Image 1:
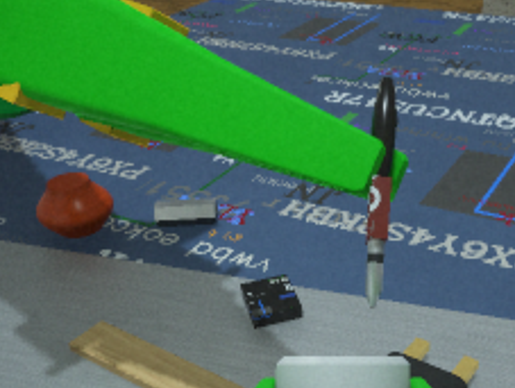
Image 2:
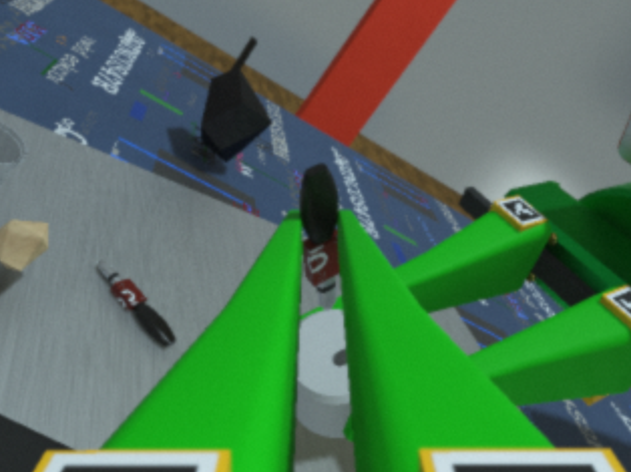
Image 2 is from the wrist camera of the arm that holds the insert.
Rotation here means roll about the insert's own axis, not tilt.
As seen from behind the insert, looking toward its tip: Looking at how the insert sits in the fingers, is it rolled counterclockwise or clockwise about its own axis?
counterclockwise

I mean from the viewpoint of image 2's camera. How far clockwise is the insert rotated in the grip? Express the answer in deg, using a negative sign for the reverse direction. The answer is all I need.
-31.4
